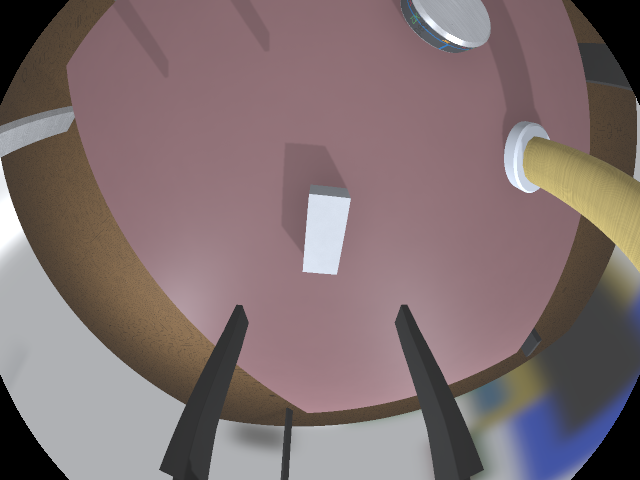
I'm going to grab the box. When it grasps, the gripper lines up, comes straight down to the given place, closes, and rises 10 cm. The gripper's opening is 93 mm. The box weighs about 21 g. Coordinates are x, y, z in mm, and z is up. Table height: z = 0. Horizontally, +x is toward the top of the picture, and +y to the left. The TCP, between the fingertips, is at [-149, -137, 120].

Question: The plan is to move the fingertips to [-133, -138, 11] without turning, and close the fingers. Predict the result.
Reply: It's held firmly, and lifts cleanly.

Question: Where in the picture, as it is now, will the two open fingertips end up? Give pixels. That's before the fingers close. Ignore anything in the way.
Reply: [275, 214] and [370, 214]

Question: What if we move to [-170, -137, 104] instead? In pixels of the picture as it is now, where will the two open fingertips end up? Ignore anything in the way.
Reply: [257, 315] and [385, 314]

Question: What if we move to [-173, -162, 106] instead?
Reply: [290, 322] and [415, 317]
